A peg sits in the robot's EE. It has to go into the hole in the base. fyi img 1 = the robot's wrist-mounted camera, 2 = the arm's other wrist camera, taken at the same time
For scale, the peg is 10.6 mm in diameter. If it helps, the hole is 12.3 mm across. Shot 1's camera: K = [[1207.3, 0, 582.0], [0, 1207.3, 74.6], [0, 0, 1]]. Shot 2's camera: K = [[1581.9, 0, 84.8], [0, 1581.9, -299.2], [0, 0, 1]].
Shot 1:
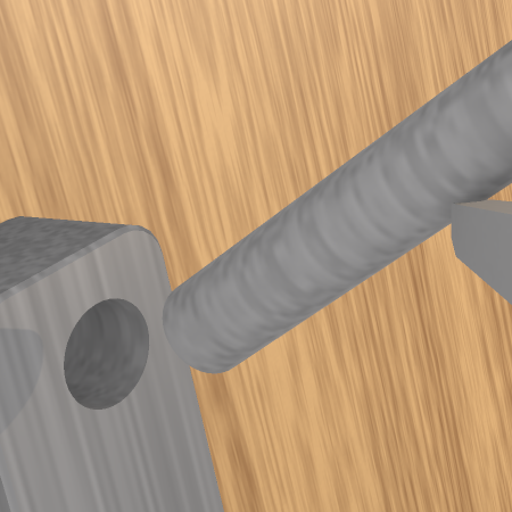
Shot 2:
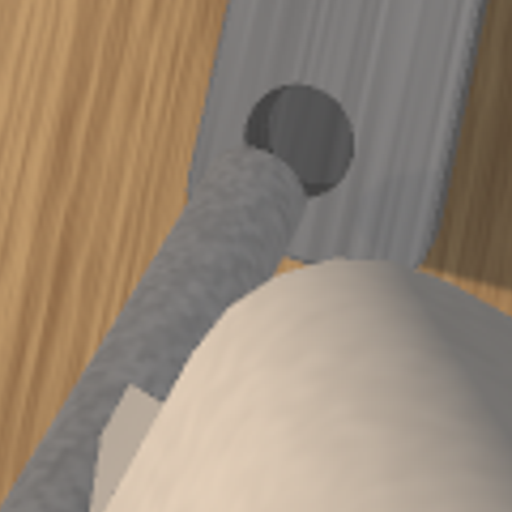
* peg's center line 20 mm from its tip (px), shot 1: (317,248)
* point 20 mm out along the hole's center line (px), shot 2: (266,156)
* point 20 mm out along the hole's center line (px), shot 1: (247,373)

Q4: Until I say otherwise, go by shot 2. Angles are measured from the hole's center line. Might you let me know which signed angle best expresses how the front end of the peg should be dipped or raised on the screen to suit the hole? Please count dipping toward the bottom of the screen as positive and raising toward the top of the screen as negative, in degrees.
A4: +29°

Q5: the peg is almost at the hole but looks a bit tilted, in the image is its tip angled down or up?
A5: its tip is angled up.
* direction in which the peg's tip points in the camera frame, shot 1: [-0.73, 0.51, 0.45]
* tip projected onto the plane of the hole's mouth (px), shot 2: (282,172)
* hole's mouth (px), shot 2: (298,140)
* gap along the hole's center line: 13.7 mm
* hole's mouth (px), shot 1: (108,353)
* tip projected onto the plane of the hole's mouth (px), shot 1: (107,319)
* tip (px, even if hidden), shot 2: (260,185)
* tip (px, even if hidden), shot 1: (200,331)

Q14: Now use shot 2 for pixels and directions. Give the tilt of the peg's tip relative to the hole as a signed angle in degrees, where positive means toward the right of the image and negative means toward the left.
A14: +11°

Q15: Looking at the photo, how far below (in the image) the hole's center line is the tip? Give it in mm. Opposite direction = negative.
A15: +3.4

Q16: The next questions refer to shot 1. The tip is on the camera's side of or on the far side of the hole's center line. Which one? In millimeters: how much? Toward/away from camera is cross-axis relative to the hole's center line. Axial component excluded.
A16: 1.3 mm to the camera's side

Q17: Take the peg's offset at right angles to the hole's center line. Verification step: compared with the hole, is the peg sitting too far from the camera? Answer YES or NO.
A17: NO
